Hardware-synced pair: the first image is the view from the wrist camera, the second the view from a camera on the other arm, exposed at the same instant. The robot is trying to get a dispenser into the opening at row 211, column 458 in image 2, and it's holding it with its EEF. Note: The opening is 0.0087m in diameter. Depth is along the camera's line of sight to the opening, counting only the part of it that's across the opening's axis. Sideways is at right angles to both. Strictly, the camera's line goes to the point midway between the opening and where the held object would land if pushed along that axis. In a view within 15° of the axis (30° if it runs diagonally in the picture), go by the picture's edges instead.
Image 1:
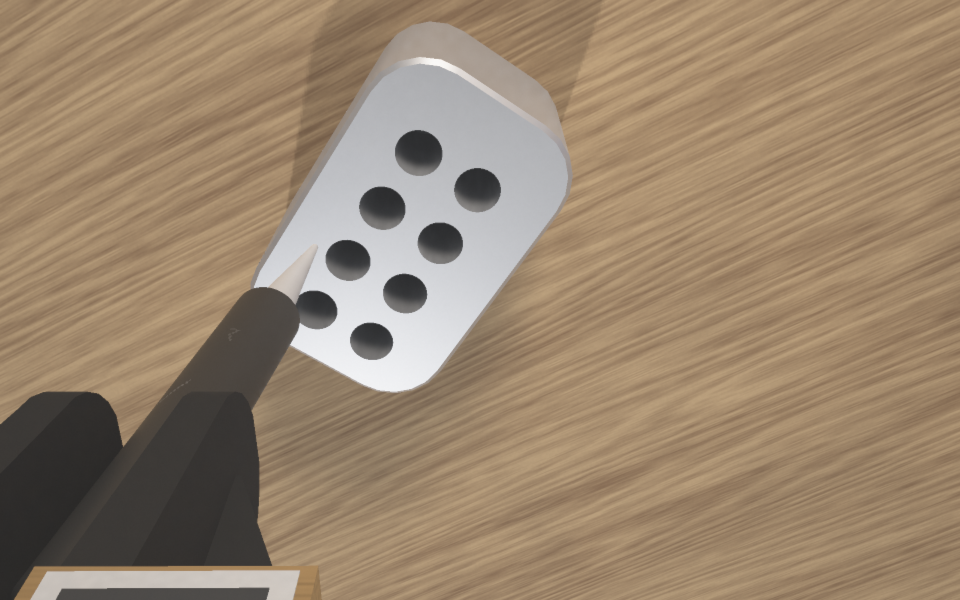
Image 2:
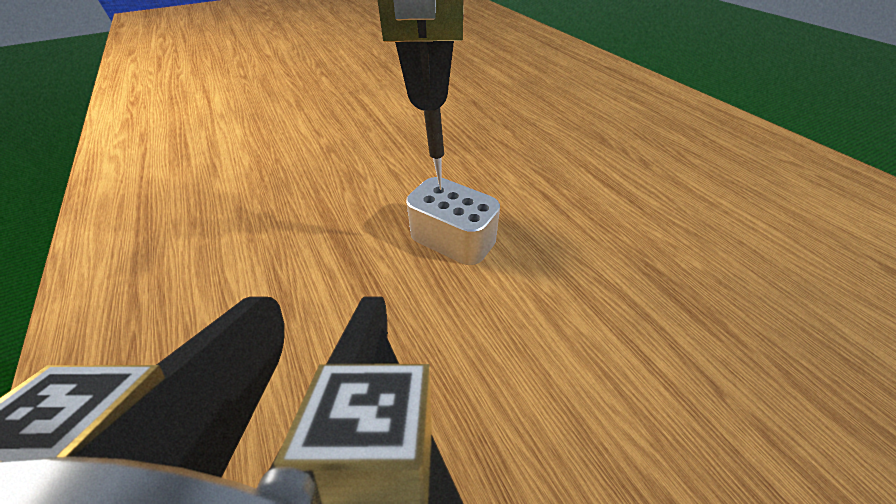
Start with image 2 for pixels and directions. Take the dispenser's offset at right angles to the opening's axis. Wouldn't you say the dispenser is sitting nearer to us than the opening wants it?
Yes

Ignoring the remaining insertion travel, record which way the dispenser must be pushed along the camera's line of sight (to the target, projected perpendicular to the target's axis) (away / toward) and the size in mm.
Away, 2.0 mm

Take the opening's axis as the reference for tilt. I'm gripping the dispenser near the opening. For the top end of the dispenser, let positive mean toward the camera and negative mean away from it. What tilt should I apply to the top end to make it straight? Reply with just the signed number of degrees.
-4

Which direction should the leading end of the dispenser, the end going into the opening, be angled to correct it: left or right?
left

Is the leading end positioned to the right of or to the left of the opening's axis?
Left
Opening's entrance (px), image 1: (348, 260)
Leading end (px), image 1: (314, 246)
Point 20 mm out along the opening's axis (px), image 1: (332, 308)
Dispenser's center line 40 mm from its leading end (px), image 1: (239, 358)
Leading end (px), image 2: (440, 189)
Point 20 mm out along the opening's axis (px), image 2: (458, 188)
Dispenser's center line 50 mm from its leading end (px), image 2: (433, 120)
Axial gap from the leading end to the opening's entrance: 21.4 mm
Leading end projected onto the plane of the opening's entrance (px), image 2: (441, 213)
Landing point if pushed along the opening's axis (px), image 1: (333, 201)

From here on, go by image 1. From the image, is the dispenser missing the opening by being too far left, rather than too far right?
Yes

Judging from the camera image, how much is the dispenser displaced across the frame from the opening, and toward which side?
6.2 mm toward the left
